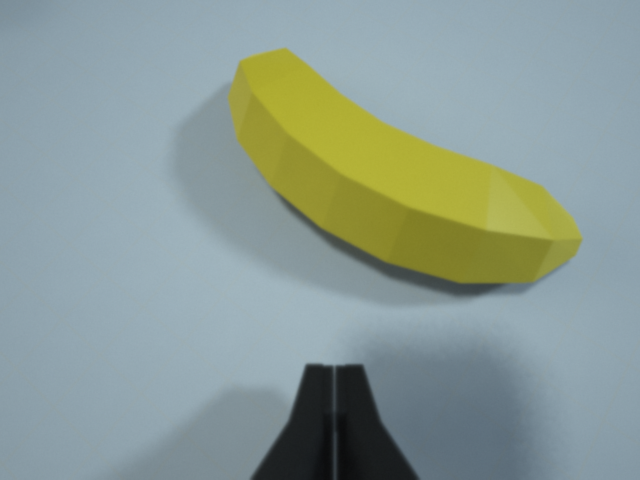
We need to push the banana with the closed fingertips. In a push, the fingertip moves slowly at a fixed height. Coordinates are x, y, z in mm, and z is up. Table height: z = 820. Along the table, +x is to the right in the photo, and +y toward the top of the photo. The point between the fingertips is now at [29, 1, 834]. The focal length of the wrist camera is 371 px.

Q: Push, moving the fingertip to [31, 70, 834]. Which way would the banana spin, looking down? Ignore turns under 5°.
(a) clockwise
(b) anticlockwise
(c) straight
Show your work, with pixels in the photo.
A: The push goes from [334, 400] to [337, 145].
In the photo, it goes mostly up.
The center of mass is at [369, 168].
The push's line passes left of the center of mass.
Pushing up, left of the center of mass, turns it clockwise.
Answer: a
